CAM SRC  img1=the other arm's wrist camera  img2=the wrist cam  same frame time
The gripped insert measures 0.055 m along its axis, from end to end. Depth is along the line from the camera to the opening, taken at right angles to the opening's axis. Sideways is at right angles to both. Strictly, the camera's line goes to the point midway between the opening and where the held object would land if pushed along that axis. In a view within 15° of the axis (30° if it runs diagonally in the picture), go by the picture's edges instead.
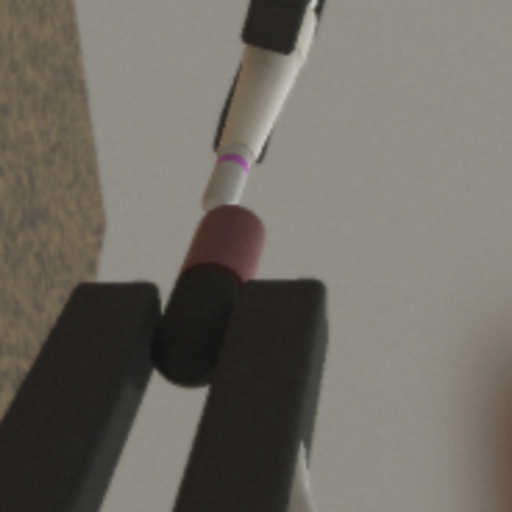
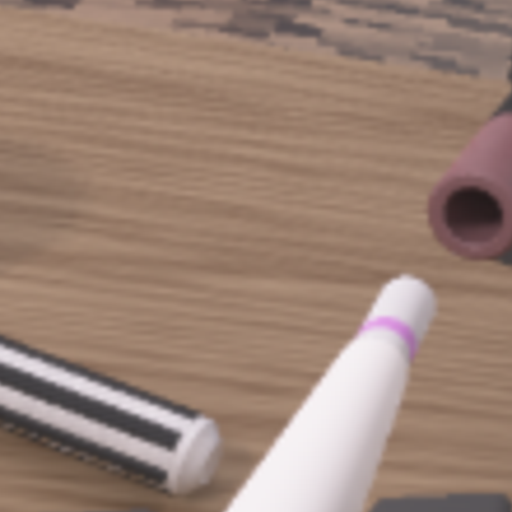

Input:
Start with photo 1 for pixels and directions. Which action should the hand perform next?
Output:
Swing the gripped insert's back end 5° away from the camera, pivoting on its tip. Move the gripped insert 2.5 mm right and 2.4 mm towards the camera. Then push it straight in.
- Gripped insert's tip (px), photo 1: [216, 209]
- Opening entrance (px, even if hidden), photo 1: [231, 234]
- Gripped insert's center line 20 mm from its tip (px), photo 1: [247, 126]
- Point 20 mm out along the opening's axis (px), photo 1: [258, 156]
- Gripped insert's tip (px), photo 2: [411, 297]
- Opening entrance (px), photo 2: [473, 217]
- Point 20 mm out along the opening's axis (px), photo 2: [387, 333]
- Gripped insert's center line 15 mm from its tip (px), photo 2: [360, 394]
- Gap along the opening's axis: 8.6 mm
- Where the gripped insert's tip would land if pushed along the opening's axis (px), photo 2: [446, 249]
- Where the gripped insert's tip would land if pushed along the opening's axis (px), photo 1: [202, 245]
